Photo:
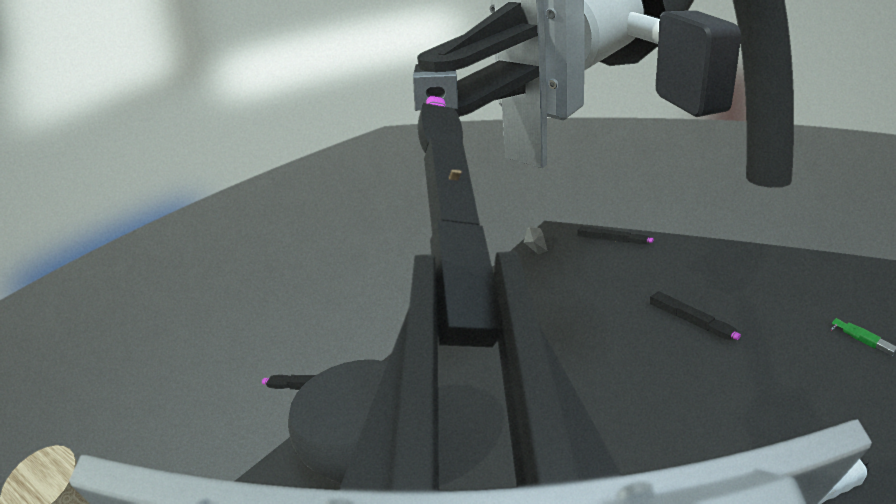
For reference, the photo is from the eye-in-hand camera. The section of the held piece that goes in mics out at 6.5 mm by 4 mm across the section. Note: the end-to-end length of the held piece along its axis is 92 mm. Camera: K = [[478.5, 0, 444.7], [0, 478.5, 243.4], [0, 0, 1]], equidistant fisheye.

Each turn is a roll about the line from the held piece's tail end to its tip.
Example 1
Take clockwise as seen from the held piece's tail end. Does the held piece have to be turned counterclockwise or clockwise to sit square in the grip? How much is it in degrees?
17° counterclockwise
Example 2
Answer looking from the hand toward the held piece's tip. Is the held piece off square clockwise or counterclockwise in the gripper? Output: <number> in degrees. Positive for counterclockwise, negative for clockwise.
-17
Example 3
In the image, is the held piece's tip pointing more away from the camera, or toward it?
away
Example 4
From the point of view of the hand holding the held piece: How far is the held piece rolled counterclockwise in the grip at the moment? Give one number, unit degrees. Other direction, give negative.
-17
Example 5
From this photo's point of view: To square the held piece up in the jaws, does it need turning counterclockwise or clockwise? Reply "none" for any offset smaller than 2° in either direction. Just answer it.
counterclockwise
